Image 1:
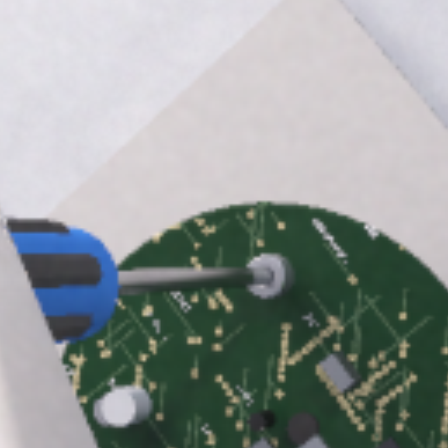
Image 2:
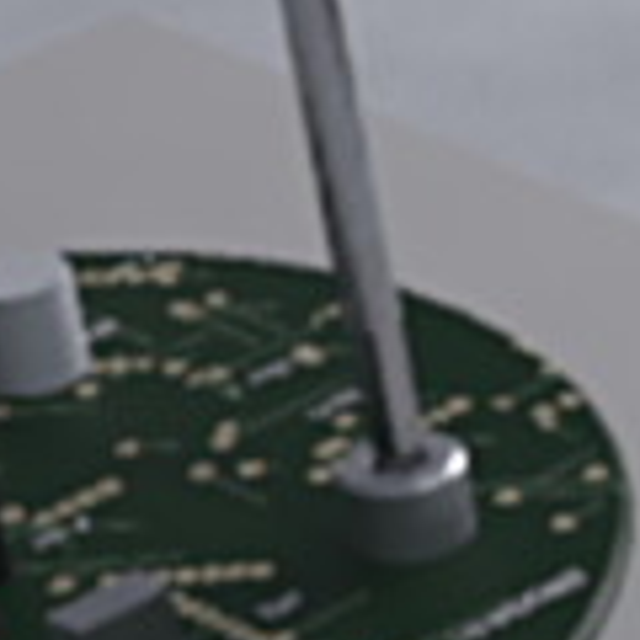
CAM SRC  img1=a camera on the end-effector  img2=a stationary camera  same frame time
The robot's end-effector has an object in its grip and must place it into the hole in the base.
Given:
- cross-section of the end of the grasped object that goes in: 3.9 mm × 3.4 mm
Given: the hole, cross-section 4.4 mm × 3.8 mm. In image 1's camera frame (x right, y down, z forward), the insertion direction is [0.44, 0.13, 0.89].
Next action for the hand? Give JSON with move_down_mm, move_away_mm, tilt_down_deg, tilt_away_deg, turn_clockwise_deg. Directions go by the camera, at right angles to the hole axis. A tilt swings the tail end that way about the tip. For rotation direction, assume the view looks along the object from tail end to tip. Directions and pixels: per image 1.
{"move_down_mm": 0.0, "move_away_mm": 0.0, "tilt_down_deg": 0, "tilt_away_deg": 0, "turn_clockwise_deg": 0}
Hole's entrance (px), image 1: (264, 276)
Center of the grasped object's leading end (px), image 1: (262, 277)
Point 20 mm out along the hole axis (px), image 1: (228, 277)
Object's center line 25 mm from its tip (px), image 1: (216, 279)
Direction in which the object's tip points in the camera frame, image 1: [0.44, 0.12, 0.89]
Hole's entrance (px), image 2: (399, 459)
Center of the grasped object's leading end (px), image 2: (396, 446)
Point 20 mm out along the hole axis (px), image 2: (350, 198)
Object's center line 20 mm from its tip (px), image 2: (345, 184)
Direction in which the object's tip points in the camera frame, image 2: [0.04, 0.83, 0.56]
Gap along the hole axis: 1.0 mm
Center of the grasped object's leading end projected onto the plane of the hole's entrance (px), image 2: (398, 459)
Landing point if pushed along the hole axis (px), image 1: (264, 277)
